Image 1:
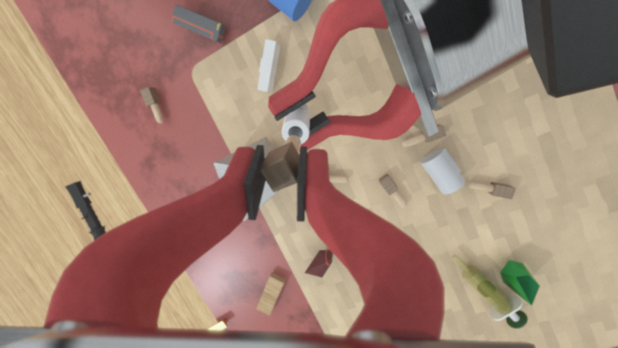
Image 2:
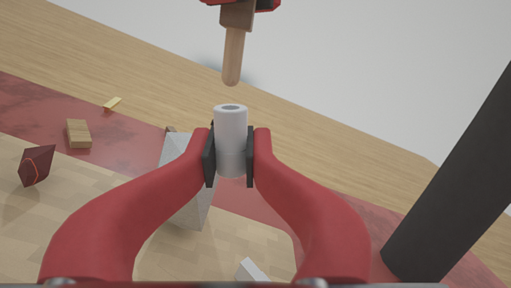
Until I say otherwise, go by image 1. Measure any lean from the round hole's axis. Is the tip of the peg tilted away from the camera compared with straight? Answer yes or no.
yes
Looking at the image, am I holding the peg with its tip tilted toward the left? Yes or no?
No
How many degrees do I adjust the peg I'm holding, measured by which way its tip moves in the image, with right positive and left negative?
-6°
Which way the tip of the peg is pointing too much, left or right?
It points too much to the right.
